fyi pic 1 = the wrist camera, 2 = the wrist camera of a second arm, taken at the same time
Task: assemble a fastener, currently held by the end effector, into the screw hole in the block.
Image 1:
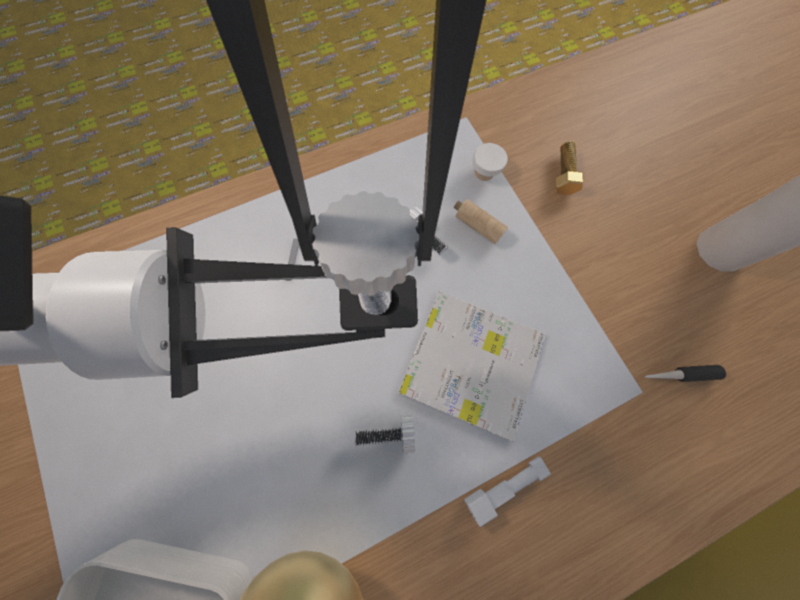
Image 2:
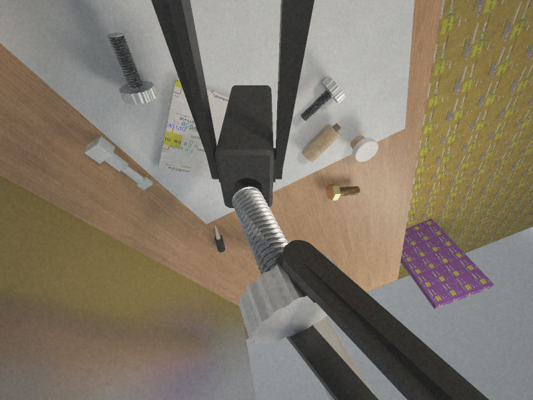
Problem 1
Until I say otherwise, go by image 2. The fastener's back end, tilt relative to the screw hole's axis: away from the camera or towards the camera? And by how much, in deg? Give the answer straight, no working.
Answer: 4° towards

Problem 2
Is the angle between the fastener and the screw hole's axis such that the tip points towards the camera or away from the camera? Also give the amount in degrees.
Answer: 4° away

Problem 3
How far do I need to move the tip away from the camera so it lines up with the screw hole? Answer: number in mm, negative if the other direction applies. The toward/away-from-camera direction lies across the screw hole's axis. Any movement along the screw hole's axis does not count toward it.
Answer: +4.8

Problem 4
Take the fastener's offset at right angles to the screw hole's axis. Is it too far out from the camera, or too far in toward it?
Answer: Too far in toward the camera, 4.8 mm.

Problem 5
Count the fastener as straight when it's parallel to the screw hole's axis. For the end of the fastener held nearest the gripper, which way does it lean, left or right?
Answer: right

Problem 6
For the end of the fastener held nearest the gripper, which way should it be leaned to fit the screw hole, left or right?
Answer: left
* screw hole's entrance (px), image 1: (384, 301)
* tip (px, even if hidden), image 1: (375, 301)
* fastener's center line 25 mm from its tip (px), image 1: (372, 279)
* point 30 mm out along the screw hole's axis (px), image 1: (385, 299)
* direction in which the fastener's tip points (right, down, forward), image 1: [-0.01, 0.39, 0.92]
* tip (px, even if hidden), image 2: (246, 197)
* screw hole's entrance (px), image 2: (248, 188)
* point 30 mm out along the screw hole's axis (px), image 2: (244, 232)
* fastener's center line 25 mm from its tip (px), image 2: (263, 234)
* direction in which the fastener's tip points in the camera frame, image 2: [-0.37, -0.66, 0.66]
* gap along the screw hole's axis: 11.3 mm
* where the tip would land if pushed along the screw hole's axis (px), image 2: (247, 182)
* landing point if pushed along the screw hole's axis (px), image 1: (375, 301)

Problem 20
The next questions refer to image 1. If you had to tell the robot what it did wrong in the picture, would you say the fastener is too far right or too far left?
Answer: I'd say it's too far left.

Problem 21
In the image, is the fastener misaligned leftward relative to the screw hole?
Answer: Yes

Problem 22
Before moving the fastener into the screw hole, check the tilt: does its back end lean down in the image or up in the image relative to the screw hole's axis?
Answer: up

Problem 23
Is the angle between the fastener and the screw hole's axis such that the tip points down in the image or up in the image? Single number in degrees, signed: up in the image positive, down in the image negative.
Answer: -21
